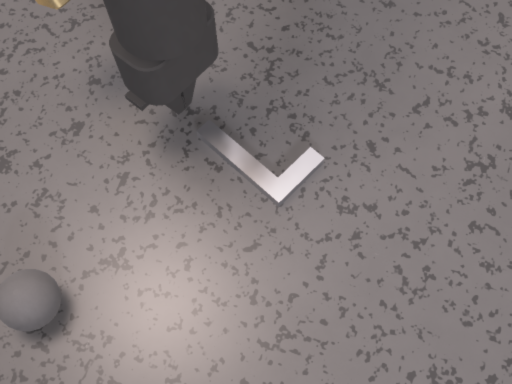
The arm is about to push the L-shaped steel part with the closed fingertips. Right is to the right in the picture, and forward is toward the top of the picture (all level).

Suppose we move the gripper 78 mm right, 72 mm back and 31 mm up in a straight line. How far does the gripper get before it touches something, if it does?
All the way
